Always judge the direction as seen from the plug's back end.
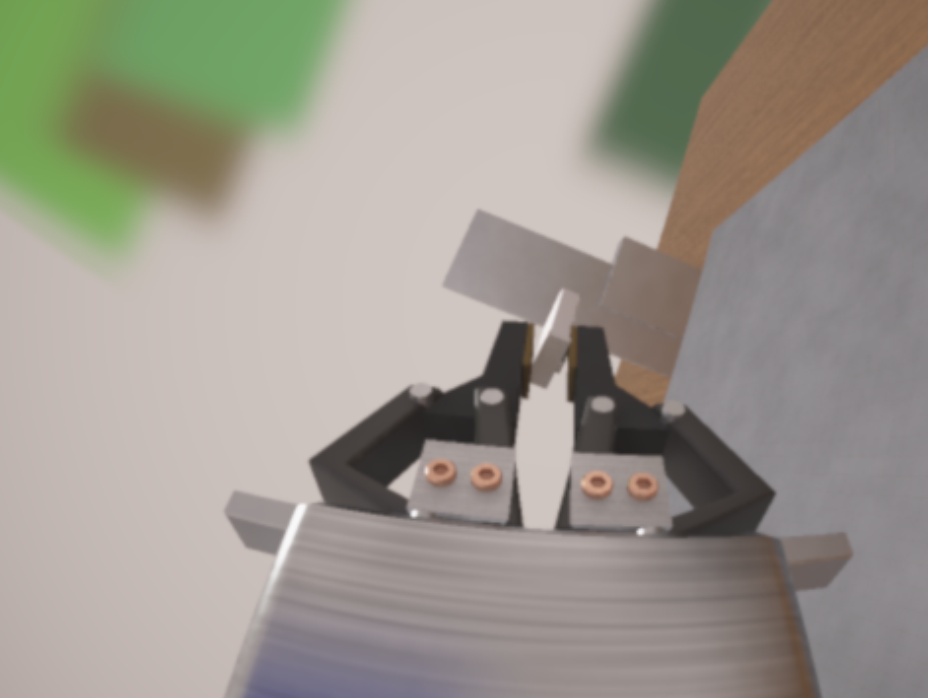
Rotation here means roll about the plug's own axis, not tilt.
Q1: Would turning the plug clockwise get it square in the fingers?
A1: No
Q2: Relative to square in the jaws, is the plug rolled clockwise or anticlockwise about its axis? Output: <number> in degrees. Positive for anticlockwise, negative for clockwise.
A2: -18
